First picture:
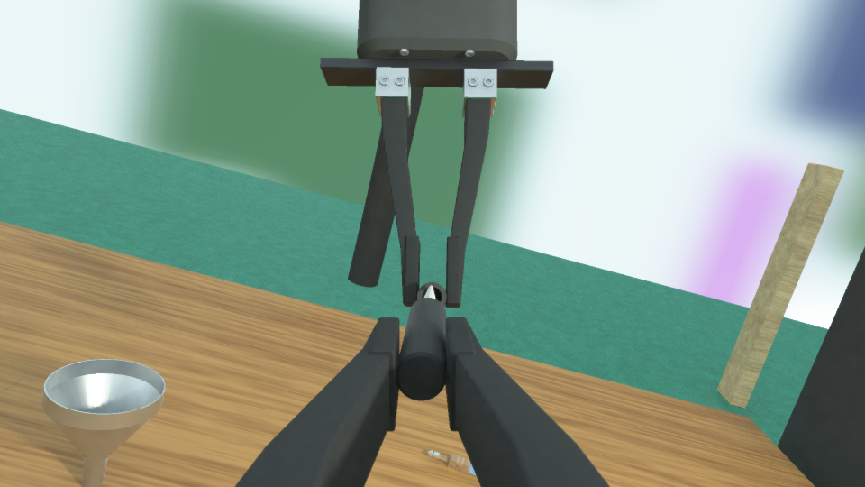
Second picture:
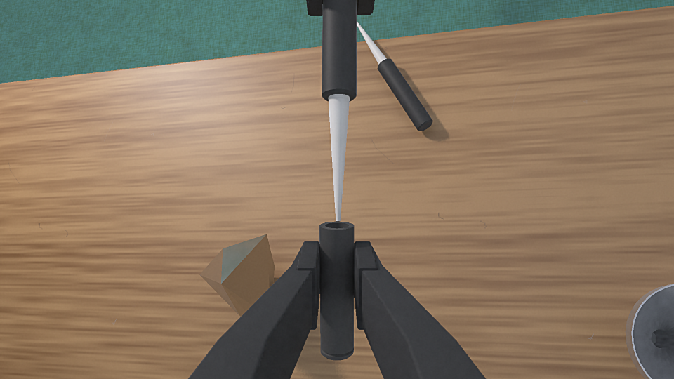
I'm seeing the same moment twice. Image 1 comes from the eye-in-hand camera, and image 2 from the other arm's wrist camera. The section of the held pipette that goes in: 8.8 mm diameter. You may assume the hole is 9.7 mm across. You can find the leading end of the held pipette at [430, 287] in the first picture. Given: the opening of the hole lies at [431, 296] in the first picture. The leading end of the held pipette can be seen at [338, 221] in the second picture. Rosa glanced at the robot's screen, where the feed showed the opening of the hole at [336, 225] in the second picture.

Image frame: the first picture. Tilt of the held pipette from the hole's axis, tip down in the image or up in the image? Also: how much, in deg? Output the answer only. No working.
19 deg up

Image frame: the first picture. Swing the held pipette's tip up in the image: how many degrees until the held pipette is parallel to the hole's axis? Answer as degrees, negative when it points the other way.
-19

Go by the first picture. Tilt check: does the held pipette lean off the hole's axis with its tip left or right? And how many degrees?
1 deg right

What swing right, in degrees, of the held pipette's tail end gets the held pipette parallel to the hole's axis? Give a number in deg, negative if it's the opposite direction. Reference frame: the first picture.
1

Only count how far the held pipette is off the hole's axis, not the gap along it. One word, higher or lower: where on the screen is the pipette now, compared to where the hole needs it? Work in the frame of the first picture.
higher
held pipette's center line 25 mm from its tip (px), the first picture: [429, 299]
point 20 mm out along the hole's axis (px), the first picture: [431, 292]
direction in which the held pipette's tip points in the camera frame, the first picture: [0.02, -0.14, 0.99]
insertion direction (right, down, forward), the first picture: [0.01, 0.19, 0.98]
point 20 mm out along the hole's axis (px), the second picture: [336, 176]
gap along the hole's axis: 2.7 mm
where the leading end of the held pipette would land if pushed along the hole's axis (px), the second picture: [338, 227]
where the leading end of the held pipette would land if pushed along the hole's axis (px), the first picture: [431, 288]
